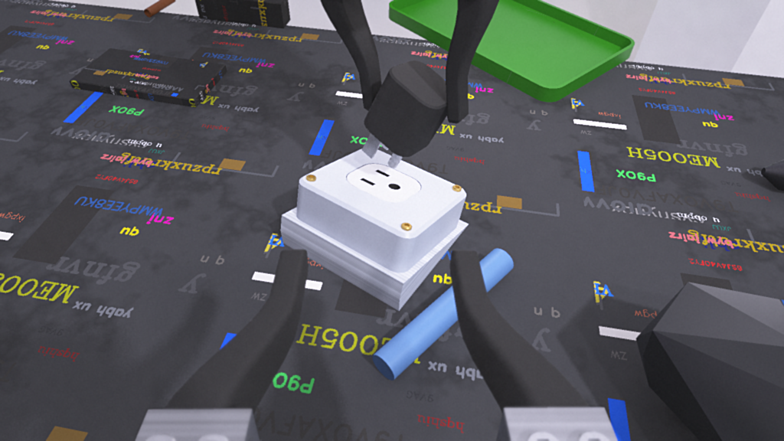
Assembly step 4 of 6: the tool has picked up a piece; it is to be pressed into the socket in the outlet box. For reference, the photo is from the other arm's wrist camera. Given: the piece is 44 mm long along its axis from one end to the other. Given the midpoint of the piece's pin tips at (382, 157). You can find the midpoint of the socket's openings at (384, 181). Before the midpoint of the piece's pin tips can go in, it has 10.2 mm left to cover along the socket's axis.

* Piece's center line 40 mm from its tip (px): (421, 89)
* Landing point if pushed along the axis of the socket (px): (379, 176)
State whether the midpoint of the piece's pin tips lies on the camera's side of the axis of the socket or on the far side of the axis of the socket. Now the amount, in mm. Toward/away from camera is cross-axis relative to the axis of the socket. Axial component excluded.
Far side, 4.7 mm
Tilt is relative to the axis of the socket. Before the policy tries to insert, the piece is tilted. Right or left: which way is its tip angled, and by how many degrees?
Left, 15.6 degrees
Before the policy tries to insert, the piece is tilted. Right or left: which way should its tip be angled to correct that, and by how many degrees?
Right, 15.6 degrees
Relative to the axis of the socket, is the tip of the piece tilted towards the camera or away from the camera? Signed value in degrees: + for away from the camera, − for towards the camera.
11.5
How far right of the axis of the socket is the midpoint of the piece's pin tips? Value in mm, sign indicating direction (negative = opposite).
-2.8
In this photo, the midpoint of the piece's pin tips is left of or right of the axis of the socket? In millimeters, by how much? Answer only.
Left, 2.8 mm
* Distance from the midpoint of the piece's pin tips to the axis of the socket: 5.4 mm
